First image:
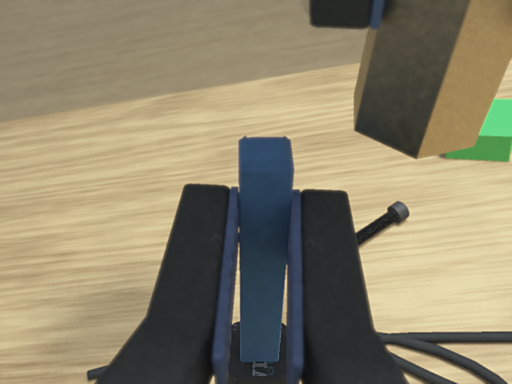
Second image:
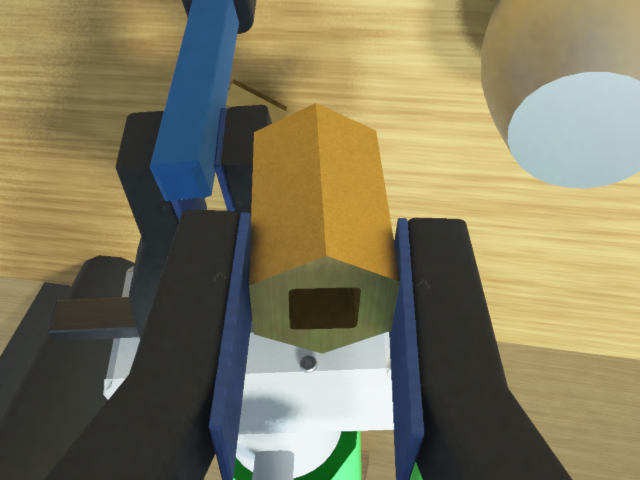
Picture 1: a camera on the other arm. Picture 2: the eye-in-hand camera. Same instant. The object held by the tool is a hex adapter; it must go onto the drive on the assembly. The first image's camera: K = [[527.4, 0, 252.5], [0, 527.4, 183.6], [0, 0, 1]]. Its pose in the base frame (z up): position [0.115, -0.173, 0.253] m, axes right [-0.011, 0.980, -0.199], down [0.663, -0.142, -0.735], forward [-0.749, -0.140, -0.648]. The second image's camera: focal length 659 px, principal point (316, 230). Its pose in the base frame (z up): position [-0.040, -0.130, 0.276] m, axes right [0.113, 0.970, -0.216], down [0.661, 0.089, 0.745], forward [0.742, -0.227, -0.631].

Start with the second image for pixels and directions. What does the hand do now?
Tilt the hex adapter's tail end 2.7° left, pivoting on its leading end. Twist it 9.3° counterclockwise, as seen from its tail end. Shift the hex adapter 23 mm left and 13 mm to the far side. Then guide it straight on.
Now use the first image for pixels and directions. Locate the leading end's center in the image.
(410, 120)
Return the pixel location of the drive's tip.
(265, 148)
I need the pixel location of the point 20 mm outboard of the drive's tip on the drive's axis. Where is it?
(269, 41)
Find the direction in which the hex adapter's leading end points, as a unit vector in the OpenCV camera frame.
[-0.06, 0.75, 0.66]
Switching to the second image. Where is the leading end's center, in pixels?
(314, 156)
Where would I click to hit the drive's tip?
(180, 186)
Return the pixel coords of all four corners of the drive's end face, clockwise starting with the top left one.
(153, 173), (194, 168), (206, 198), (166, 202)
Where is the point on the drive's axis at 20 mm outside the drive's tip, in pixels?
(163, 271)
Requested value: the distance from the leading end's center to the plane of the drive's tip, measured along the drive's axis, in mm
2
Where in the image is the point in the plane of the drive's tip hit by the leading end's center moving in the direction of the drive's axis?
(314, 149)
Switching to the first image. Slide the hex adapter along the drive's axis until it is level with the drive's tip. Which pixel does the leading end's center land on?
(407, 129)
